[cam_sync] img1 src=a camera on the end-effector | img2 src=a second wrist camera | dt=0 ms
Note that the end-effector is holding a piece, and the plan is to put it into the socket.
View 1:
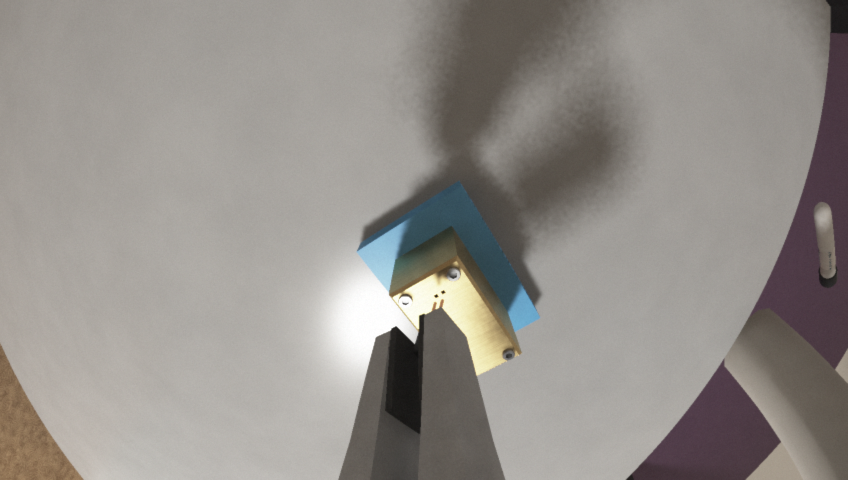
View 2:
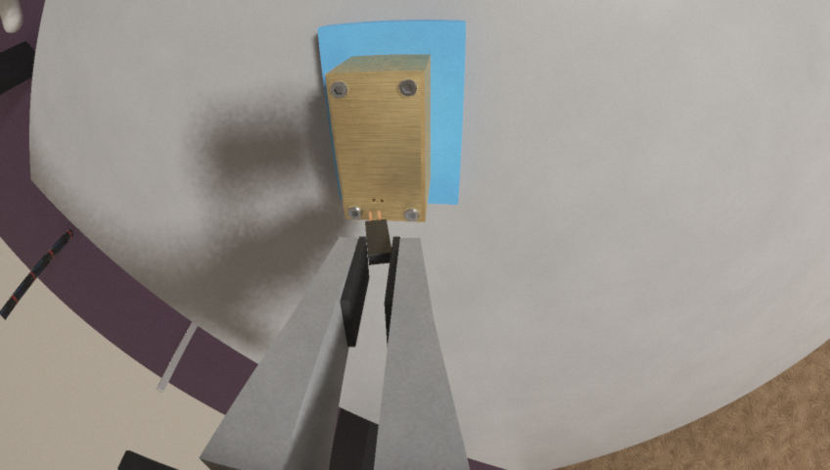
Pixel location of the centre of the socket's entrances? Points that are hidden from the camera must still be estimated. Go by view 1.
(439, 294)

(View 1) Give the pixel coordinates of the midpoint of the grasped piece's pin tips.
(439, 301)

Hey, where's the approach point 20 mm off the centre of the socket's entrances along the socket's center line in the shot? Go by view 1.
(441, 320)

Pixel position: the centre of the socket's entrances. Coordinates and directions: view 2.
(377, 200)

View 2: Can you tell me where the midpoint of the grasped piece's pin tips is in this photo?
(374, 212)

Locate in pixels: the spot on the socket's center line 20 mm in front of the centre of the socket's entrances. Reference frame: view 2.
(367, 230)

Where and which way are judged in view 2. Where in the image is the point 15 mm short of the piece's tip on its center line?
(377, 234)

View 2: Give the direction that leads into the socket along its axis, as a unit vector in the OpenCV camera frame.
[0.10, -0.64, 0.77]

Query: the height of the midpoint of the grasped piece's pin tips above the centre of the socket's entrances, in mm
7.0

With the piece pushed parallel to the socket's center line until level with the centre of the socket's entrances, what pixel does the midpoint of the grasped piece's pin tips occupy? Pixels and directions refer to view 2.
(377, 202)

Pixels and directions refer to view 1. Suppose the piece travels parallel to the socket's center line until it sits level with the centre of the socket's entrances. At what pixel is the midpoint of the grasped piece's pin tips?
(438, 292)

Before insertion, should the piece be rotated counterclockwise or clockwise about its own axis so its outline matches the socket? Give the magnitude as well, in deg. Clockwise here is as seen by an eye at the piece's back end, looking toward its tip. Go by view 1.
0.7 deg counterclockwise

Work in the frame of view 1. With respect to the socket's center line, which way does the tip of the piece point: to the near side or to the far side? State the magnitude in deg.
Hard to tell from this view: somewhere between 25.0 deg to the near side and 8.0 deg to the far side. I'd look again from closer, or from another side.
